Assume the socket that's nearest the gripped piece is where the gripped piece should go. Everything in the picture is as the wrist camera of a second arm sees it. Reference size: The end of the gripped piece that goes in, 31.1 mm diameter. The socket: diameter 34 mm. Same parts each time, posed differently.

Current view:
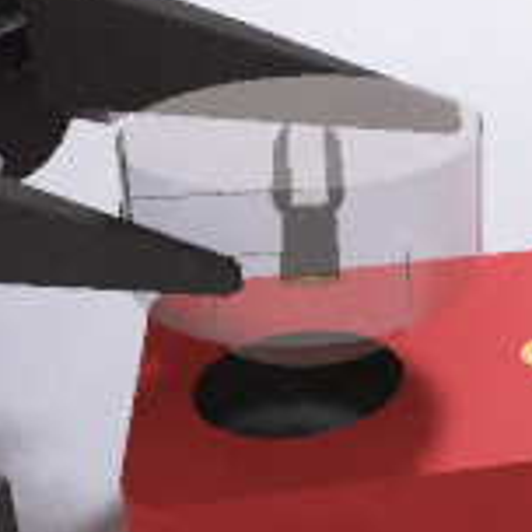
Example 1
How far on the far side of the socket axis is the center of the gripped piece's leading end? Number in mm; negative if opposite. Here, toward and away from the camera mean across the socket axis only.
2

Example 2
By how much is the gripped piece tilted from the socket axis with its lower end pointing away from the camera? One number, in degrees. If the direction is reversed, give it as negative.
-3
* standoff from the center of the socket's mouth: 9 mm

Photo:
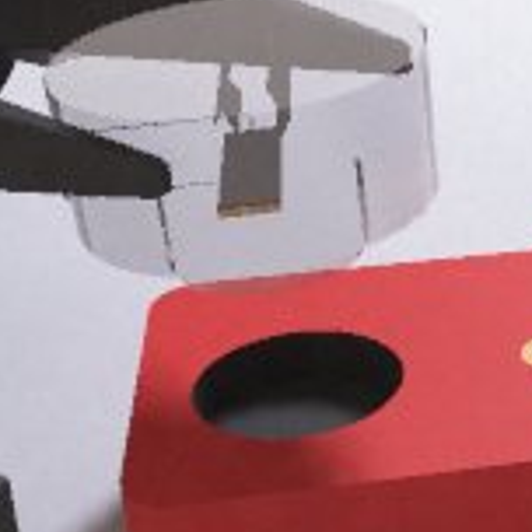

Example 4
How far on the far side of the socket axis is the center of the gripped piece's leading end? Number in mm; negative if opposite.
2

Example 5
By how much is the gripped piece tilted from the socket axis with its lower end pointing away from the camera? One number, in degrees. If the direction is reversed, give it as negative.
0
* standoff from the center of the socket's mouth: 23 mm

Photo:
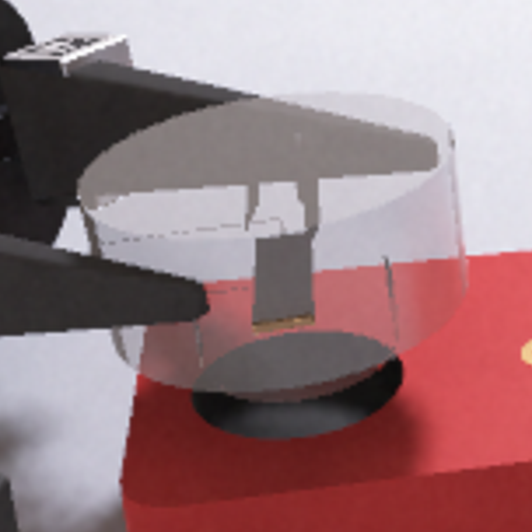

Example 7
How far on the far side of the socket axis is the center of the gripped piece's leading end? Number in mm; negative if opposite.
-3
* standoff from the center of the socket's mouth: 7 mm

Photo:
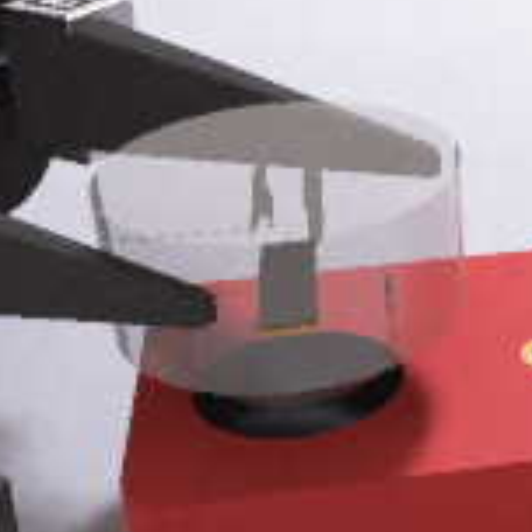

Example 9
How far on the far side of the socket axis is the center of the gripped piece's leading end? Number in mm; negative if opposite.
1

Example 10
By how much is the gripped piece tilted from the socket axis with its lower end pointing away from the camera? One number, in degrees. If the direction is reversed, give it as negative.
0
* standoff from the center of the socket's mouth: 4 mm

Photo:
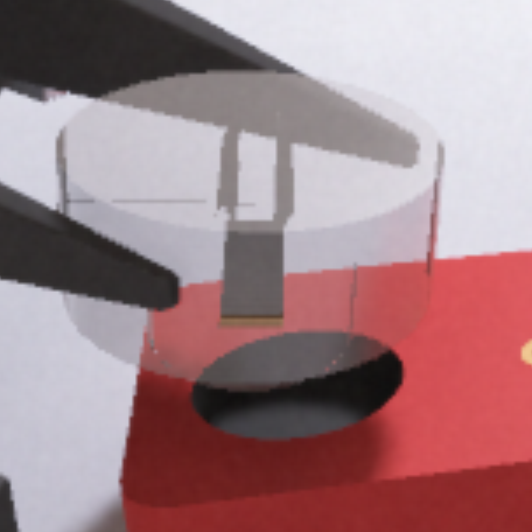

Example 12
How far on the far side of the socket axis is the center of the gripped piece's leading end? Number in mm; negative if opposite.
-3

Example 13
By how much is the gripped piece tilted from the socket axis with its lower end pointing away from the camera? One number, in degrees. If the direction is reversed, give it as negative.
4
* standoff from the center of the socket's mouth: 11 mm

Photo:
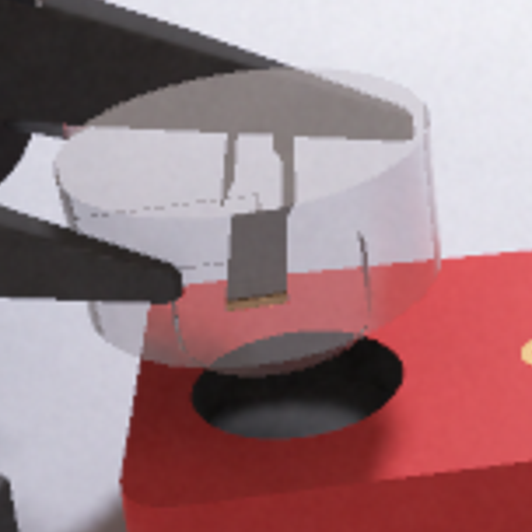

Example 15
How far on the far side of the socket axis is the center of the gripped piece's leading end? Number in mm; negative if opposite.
2

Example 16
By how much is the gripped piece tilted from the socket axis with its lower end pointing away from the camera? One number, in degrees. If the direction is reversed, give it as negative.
1
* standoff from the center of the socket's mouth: 10 mm
